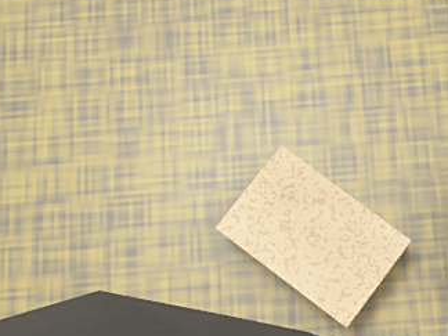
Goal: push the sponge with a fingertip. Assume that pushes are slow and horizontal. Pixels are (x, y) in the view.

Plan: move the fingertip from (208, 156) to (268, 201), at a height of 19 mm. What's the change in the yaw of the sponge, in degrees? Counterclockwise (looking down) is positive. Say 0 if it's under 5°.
0
